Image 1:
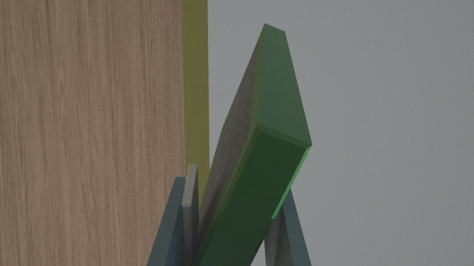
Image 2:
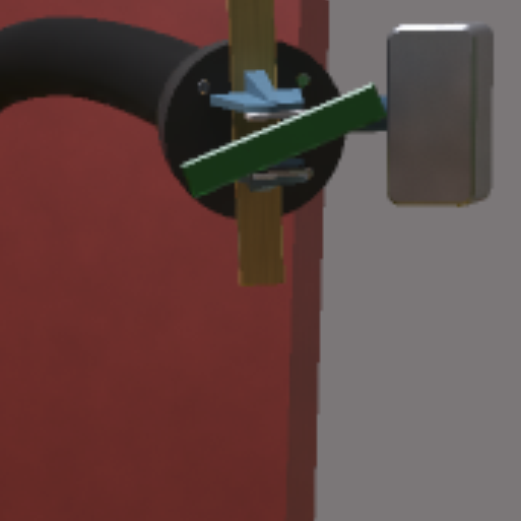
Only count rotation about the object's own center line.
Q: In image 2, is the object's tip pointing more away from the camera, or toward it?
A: toward

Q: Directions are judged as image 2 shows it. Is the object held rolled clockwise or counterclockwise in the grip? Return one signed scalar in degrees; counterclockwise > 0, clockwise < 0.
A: 20
